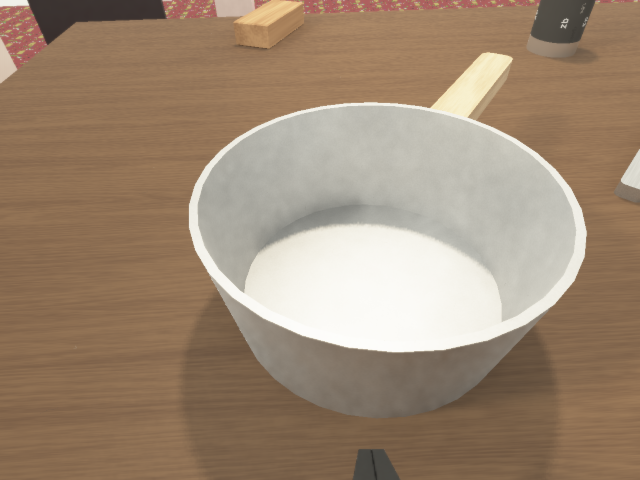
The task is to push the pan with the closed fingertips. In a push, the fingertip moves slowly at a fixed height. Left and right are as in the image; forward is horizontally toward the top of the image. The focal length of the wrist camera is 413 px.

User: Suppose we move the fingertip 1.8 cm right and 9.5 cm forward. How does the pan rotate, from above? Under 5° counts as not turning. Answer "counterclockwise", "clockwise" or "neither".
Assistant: neither

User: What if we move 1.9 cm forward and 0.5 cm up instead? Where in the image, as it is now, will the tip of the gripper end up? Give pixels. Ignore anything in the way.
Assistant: [366, 383]

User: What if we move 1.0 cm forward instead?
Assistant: [367, 426]

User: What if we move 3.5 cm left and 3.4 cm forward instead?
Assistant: [248, 347]
